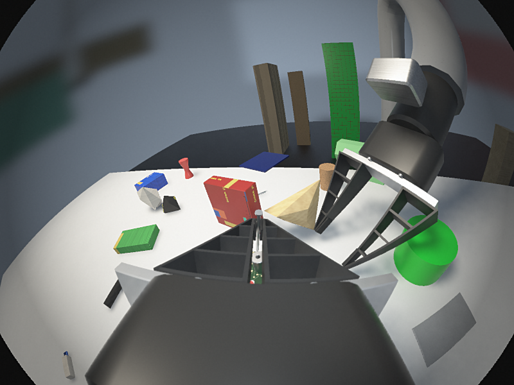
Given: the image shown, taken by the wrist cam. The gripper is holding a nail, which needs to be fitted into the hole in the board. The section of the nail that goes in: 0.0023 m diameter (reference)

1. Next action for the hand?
Tilt the nail's top 10° left and 8° to the far side, pivoting on its lower end. Move the nail 0.6 mm left and 2.2 mm to the near side. Then push it straight in.
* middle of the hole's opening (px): x=257, y=256
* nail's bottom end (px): x=257, y=251
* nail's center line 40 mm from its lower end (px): x=258, y=218
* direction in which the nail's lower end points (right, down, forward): [-0.02, 0.79, 0.61]
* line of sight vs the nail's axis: 34°
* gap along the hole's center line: 3.7 mm
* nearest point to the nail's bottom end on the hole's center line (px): x=257, y=254
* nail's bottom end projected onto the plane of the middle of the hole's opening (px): x=258, y=254
